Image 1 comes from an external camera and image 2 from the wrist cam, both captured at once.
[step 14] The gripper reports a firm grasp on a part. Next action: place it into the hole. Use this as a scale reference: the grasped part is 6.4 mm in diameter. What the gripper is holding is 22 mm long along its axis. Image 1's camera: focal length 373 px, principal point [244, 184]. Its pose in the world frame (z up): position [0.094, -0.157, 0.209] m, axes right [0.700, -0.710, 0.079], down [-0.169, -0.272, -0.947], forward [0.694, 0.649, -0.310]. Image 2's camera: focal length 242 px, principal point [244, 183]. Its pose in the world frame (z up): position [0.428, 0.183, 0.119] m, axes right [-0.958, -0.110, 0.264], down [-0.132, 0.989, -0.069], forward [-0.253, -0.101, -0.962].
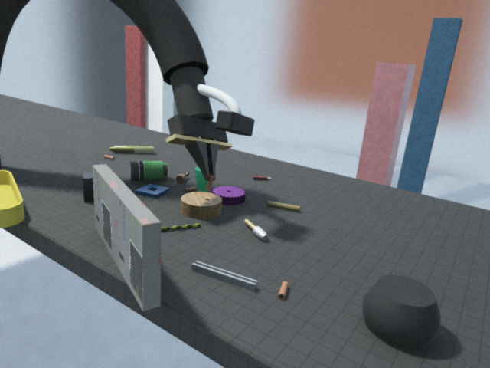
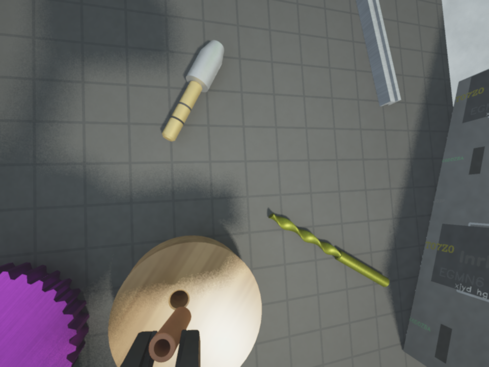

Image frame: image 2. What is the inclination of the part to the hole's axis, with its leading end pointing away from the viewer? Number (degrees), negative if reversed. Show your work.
Leading end at [181, 317]
20 mm back along its center line: [164, 343]
If it were straight, that would be at [182, 354]
The difference has a component of 12.0 px toward the viewer
At about 4.18 px/mm, that's 12.0 / 4.18 = 2.9 mm
Its back end leans asin(2.9 / 20) = 8° that way, so its leading end points away from the viewer
Final answer: 8
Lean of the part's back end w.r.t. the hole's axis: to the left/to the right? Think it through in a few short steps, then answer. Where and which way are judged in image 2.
Leading end at [181, 317]
20 mm back along its center line: [164, 343]
If it were straight, that would be at [182, 354]
The difference has a component of 18.4 px to the left
At about 4.26 px/mm, that's 18.4 / 4.26 = 4.3 mm
Its back end leans asin(4.3 / 20) = 12° that way, so its leading end points to the right
Final answer: Left
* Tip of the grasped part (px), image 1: [207, 189]
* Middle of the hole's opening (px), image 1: [207, 199]
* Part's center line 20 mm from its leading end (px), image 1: [211, 176]
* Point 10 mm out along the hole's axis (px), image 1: [207, 192]
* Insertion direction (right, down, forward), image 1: [-0.08, 0.95, 0.31]
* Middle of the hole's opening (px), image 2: [179, 299]
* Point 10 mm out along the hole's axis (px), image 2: [179, 311]
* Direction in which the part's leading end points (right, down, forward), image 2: [-0.04, 0.21, 0.98]
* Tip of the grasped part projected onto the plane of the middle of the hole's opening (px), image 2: [181, 300]
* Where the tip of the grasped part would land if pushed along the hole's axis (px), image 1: [207, 199]
